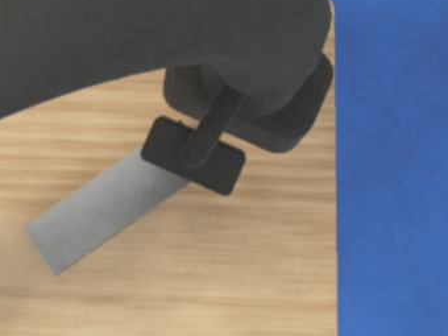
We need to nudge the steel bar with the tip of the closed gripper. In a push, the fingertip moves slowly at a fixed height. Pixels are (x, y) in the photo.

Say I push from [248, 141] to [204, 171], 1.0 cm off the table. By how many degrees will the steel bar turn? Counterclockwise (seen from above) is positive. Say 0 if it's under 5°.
0
